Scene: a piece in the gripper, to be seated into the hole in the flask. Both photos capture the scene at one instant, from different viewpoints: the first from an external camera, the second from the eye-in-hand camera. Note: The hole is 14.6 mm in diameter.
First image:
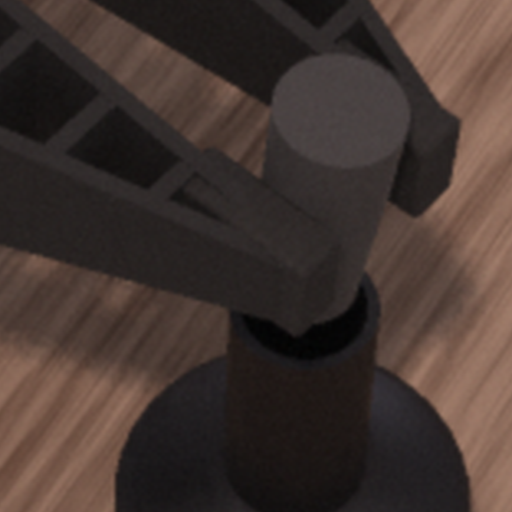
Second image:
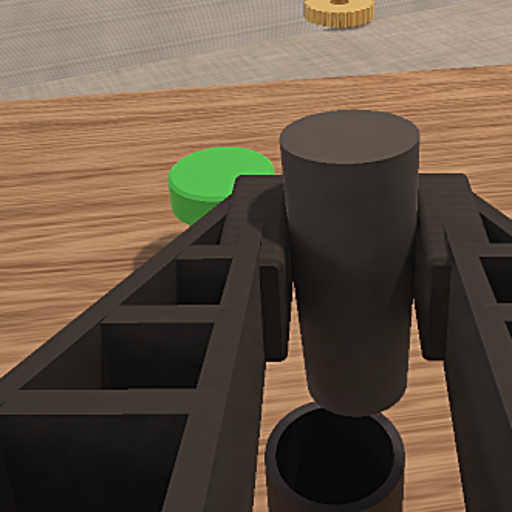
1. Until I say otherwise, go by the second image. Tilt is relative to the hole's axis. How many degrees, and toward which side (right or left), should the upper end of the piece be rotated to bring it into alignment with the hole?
2° to the right
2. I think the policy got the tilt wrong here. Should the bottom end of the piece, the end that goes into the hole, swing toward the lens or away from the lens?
away
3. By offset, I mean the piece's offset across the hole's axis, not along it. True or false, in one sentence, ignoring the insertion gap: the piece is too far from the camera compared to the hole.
True, it is too far from the camera.
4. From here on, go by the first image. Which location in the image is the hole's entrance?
[304, 306]
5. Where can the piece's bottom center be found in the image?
[304, 278]
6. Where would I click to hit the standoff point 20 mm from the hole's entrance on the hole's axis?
[311, 201]
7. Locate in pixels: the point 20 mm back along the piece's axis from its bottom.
[326, 175]
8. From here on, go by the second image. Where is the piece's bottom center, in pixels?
[356, 380]
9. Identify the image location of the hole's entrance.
[334, 452]
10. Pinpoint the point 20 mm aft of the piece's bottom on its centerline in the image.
[352, 233]
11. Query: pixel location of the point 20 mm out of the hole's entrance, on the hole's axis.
[333, 327]
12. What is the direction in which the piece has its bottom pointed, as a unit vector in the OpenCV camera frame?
[0.04, 0.92, 0.39]
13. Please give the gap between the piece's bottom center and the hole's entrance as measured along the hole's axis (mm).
10.2
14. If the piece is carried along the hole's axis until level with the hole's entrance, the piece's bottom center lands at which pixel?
[356, 440]
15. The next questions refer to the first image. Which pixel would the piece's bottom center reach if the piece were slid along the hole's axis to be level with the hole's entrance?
[301, 329]
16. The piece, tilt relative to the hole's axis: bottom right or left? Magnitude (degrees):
5° left
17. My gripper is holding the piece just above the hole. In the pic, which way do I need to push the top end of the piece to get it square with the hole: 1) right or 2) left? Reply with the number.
2
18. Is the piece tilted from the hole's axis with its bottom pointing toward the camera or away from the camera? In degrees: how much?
2° away
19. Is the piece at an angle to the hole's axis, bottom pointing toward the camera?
no
